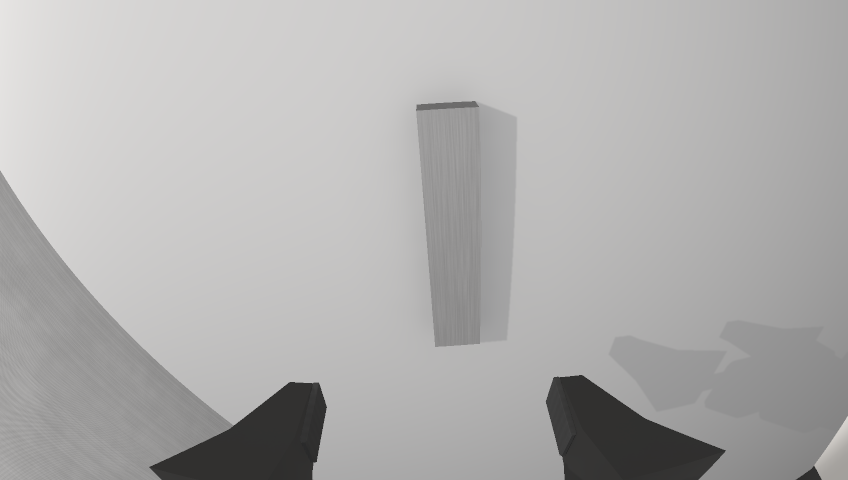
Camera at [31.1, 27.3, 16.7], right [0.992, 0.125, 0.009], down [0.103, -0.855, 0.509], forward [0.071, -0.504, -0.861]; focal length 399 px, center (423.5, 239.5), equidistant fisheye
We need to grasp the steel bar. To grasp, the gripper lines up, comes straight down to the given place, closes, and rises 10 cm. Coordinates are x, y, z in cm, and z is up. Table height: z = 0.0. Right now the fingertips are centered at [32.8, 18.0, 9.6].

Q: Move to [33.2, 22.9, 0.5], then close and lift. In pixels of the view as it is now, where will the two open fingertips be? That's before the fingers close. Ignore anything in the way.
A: [376, 141] and [533, 140]

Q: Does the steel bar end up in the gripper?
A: Yes.

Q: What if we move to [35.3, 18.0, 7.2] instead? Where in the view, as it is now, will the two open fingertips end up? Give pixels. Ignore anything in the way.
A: [409, 346] and [596, 336]

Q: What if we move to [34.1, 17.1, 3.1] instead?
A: [380, 291] and [533, 287]
